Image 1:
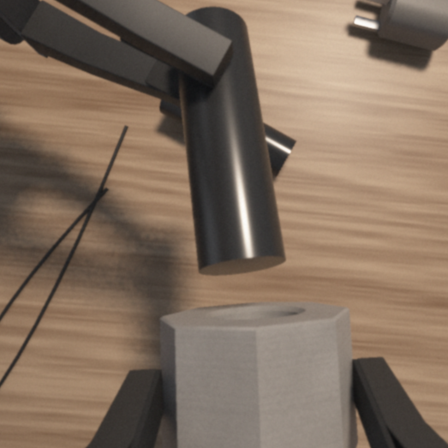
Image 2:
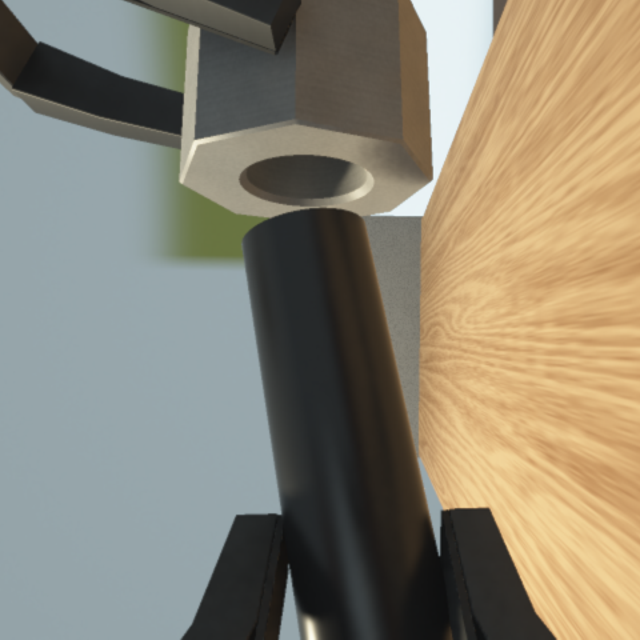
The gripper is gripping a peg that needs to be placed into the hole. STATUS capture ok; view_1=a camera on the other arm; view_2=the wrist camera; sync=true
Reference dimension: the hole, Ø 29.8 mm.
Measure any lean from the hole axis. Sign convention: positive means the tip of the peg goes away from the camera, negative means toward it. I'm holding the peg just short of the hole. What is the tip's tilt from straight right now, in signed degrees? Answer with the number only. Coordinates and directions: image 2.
7

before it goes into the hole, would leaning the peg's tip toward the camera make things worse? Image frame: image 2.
no

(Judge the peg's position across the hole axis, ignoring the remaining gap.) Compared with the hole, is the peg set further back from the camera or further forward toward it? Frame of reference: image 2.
Further forward

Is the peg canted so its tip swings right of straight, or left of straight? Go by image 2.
Left

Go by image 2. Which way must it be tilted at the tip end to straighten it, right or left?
right

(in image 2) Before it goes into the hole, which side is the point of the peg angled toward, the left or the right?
It's angled toward the left.
